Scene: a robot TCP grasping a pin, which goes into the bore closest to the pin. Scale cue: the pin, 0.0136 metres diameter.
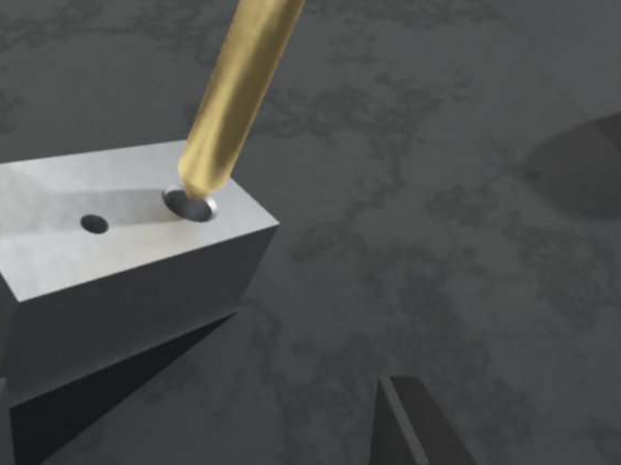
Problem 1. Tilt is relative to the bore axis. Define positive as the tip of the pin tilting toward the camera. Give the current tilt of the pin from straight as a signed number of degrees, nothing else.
-3
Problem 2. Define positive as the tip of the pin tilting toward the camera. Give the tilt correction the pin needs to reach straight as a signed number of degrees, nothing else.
3
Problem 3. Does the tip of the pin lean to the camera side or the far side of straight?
It leans to the far side, by 3°.
